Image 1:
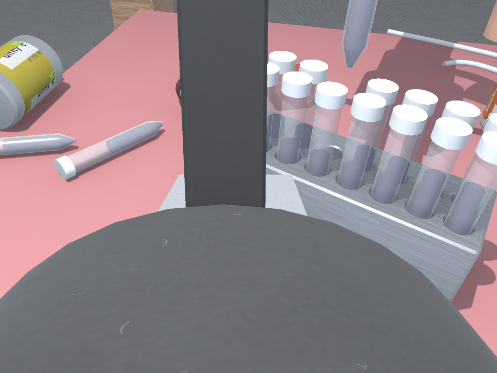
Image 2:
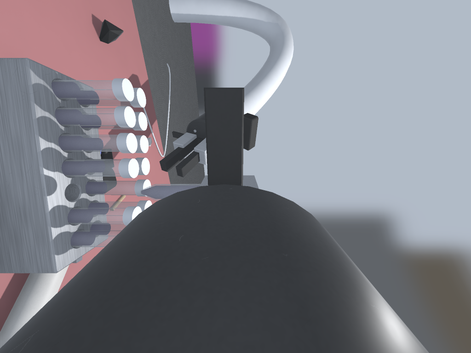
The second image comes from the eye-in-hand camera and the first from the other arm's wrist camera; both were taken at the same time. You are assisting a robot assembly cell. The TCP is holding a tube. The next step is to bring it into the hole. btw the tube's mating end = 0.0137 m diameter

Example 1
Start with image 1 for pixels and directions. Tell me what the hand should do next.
It's lined up and straight, so push it straight in.
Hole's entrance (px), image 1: [331, 152]
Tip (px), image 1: [349, 67]
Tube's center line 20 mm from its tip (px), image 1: [356, 31]
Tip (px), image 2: [140, 192]
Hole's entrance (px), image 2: [73, 192]
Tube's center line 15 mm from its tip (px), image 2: [158, 192]
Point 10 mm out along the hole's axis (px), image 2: [85, 192]
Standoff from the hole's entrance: 57 mm
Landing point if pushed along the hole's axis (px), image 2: [73, 192]
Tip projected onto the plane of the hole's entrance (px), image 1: [331, 152]
